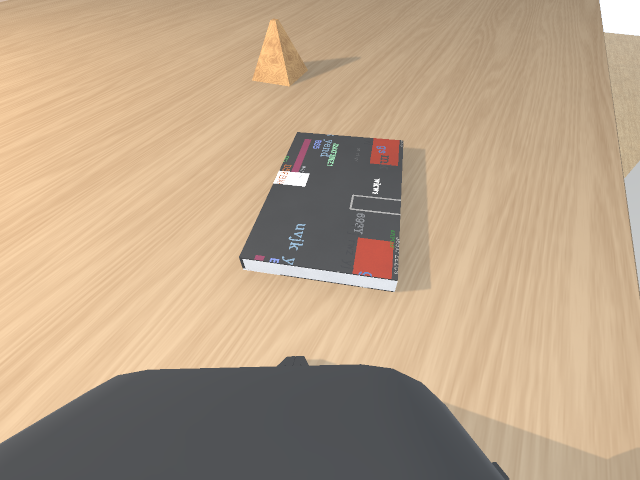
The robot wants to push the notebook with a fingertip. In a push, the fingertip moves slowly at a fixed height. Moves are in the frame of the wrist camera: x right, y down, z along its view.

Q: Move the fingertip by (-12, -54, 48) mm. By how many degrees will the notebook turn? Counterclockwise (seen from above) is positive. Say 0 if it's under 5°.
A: -7
